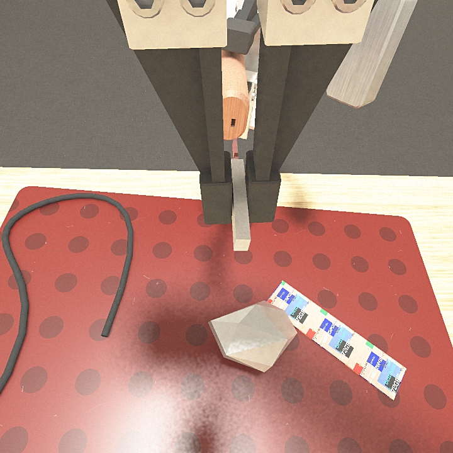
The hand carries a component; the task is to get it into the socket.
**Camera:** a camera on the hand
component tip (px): x=234, y=141
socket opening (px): x=233, y=122
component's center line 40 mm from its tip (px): x=241, y=233
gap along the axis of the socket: 25.0 mm
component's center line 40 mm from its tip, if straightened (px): x=240, y=233
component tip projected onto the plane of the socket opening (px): x=231, y=100

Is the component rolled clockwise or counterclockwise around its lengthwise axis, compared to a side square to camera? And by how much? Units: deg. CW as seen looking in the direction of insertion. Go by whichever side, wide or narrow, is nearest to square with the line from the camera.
Hard to tell from this view: probably between 29° clockwise and 4° counterclockwise. A closer look or another angle would help.

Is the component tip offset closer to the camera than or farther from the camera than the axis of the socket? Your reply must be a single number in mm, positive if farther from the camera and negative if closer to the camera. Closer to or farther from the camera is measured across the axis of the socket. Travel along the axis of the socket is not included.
-11.0

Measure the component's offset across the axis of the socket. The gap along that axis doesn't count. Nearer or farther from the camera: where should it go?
farther

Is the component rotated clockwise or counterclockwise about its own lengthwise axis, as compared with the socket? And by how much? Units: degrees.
Can't tell exactly from this view: probably between 9° clockwise and 23° counterclockwise. A closer look or another angle would help.

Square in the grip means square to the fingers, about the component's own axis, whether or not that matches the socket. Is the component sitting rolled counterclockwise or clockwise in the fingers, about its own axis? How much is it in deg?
Unclear from this view: somewhere between 12° clockwise and 21° counterclockwise. I'd look again from closer, or from another side.
